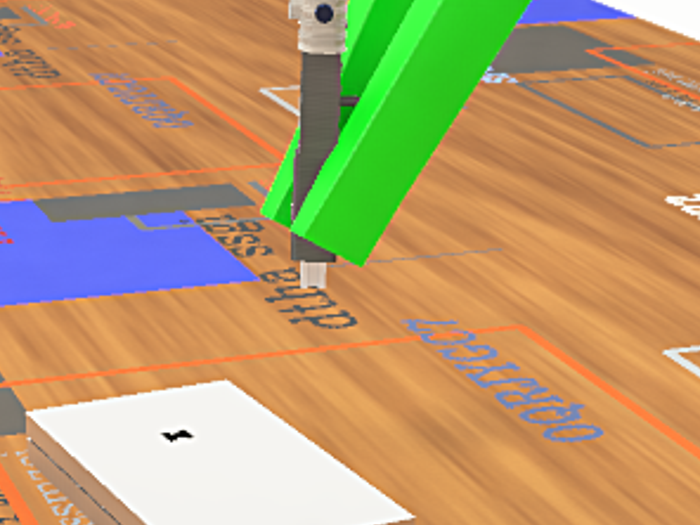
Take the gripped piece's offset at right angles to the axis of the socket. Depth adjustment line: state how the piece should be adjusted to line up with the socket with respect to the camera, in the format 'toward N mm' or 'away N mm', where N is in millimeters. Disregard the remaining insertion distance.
toward 8 mm
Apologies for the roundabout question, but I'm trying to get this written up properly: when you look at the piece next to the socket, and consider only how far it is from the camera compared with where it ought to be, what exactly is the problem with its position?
It's too far from the camera
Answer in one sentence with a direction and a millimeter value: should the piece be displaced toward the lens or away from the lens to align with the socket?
It should be displaced 8 mm toward the lens.
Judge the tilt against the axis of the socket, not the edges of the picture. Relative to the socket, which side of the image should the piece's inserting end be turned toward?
Right
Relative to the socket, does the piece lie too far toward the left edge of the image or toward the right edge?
It lies too far toward the right edge.
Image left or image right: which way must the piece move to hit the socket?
Image left
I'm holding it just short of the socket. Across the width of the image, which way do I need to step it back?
To the left.
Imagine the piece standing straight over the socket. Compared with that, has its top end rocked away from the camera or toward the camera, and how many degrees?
Toward the camera, 5 degrees.
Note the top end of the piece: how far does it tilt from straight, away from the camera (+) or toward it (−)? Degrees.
-5°
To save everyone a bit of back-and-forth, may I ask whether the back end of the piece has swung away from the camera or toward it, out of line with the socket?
Toward
